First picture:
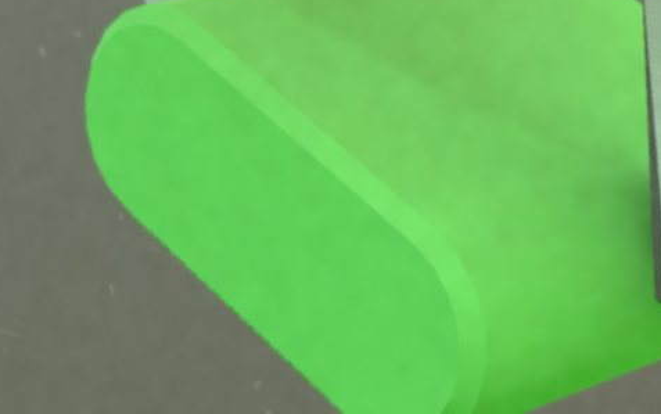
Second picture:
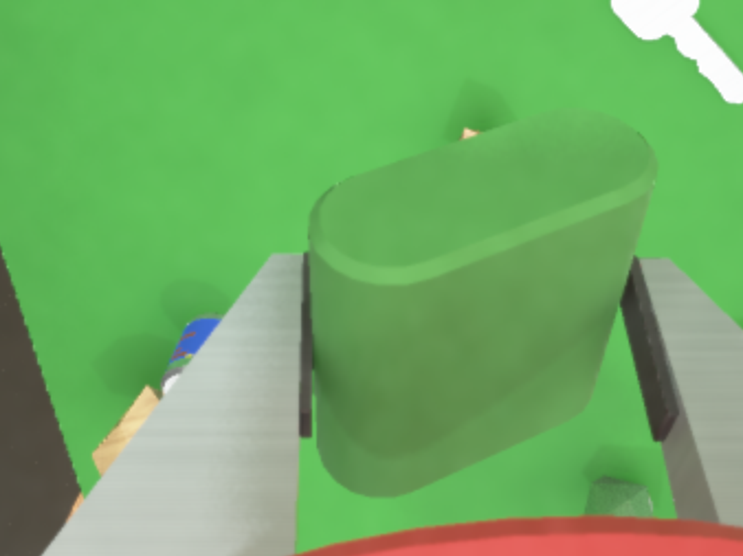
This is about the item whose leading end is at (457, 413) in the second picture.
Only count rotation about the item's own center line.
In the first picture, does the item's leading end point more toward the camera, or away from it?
toward
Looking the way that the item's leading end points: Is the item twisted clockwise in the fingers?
no
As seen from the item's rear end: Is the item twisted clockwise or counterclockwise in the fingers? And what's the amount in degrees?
26 deg counterclockwise
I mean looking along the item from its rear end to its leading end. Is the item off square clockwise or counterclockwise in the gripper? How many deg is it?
26 deg counterclockwise
